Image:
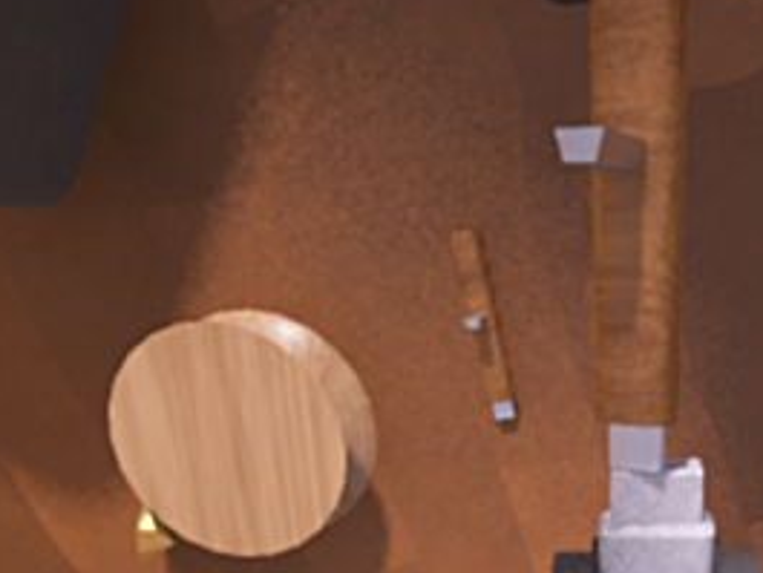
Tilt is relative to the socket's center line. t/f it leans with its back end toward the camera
false
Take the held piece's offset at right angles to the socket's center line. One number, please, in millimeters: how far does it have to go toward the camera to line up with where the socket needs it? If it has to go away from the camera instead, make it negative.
-2.3 mm
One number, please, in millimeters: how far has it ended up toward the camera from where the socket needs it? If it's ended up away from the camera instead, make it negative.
+2.3 mm
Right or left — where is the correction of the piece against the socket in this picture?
Right
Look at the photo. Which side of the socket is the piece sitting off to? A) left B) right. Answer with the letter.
A
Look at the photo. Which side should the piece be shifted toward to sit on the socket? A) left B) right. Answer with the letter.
B
